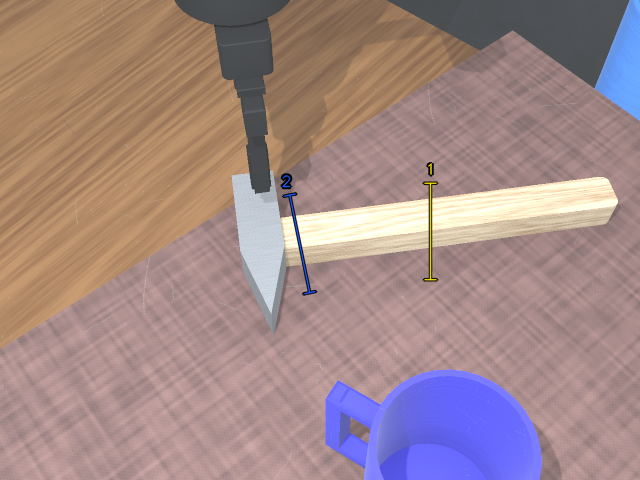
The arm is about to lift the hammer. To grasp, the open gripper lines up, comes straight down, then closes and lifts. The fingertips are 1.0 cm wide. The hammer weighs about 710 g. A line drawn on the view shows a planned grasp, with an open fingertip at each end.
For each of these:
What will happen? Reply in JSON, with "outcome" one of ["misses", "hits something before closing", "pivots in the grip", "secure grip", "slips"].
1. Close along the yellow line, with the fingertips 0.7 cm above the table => {"outcome": "pivots in the grip"}
